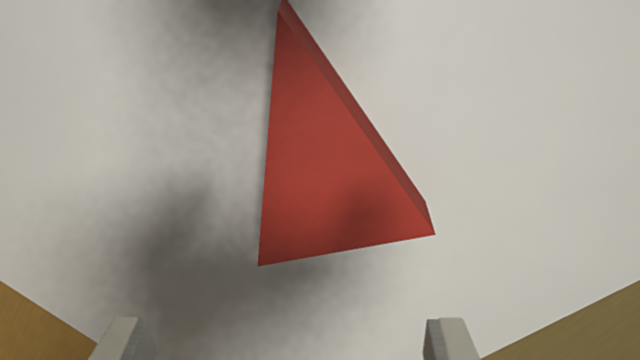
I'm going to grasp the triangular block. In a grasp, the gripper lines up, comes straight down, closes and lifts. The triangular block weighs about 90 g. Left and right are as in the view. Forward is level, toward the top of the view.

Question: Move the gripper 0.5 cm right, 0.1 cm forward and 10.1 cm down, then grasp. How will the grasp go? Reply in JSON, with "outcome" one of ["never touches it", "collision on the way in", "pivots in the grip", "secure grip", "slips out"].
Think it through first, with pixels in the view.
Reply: Open fingertips: (243, 135) and (395, 134)
Their height above the table: 1.3 cm
Way in: clear.
The fingers overlap it by 1.3 cm from their tips.
Width at the pads: 4.4 cm
Once gripped, the pads press on it about 20° from head-on.
Weight: about 90 g
Center of mass: (326, 168), 1.5 cm horizontally from the middle of where it's gripped
The pads can hold that.
Answer: {"outcome": "secure grip"}

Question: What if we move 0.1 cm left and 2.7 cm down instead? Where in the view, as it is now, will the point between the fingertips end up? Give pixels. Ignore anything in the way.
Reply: (293, 256)

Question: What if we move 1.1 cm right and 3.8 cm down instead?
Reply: (334, 232)

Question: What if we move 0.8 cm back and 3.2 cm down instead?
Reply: (297, 268)

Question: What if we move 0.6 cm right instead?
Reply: (315, 335)

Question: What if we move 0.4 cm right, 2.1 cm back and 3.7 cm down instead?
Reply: (312, 288)

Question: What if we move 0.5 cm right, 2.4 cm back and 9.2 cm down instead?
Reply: (318, 199)

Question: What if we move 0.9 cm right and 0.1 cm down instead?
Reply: (328, 331)
